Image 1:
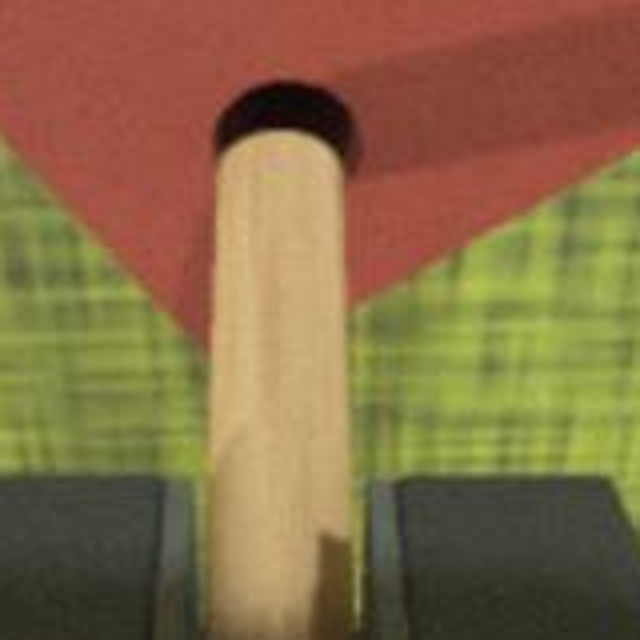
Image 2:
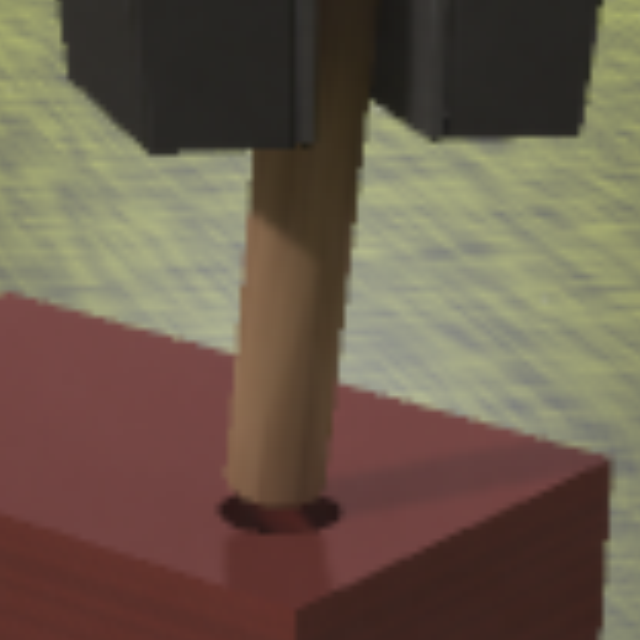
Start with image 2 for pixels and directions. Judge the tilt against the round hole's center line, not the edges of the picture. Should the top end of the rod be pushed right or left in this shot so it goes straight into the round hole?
Left.

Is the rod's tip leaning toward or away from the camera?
It's leaning away from the camera.

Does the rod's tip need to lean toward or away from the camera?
It needs to lean toward the camera.
